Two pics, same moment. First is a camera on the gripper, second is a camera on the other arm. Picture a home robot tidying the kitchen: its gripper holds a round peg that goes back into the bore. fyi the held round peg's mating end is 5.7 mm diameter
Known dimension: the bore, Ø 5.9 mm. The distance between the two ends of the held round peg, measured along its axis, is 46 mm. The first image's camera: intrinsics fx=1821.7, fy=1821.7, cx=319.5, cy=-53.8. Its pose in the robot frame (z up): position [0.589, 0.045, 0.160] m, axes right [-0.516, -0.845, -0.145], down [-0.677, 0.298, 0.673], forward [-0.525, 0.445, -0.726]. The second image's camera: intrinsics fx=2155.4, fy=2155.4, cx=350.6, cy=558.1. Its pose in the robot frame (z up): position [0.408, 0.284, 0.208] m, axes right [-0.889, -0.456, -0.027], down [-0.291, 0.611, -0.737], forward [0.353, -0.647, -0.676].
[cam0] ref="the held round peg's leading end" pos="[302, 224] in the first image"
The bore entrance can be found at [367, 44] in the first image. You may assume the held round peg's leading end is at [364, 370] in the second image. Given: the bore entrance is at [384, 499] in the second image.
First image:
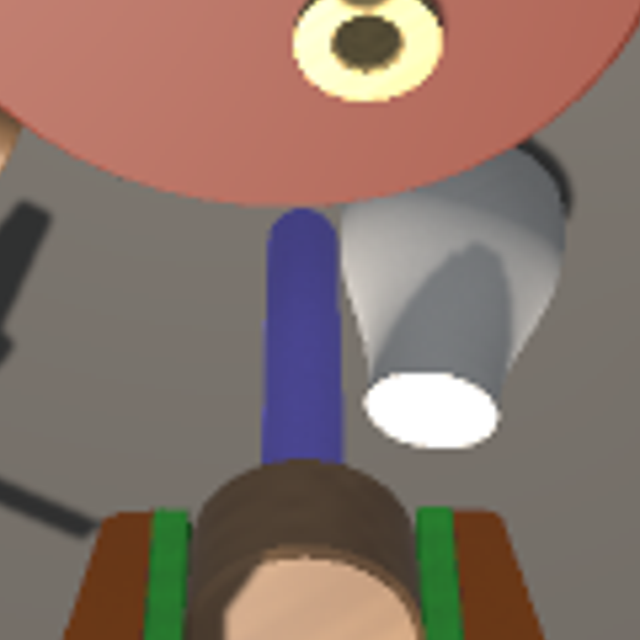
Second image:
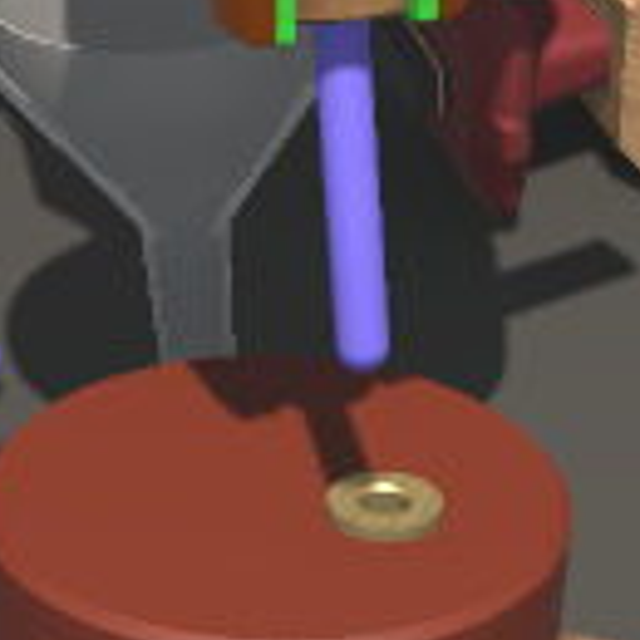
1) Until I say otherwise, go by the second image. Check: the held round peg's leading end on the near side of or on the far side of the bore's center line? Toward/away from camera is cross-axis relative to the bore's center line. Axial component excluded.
near side
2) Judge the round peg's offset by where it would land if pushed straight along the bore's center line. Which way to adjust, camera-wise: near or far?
Far.
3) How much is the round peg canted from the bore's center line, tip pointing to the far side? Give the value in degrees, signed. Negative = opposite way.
-10
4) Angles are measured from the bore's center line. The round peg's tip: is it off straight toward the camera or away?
Toward, by 10°.
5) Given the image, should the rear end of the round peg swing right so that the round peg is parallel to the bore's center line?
yes
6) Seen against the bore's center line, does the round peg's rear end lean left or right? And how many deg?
left, 7°
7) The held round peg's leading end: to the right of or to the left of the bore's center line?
left
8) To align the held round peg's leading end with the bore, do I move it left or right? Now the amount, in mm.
right, 3.0 mm
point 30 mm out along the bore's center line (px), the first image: [380, 287]
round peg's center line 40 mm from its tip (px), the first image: [303, 570]
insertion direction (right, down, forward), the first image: [-0.01, -0.58, 0.81]
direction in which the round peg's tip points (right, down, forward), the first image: [-0.01, -0.41, 0.91]
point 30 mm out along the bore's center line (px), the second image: [398, 258]
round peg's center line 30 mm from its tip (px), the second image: [344, 89]
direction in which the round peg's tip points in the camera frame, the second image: [0.07, 0.93, 0.37]
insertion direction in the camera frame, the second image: [-0.04, 0.85, 0.52]
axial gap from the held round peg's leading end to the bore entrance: 19.5 mm
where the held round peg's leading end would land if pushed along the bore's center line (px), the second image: [357, 526]
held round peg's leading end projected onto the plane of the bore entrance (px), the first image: [302, 74]
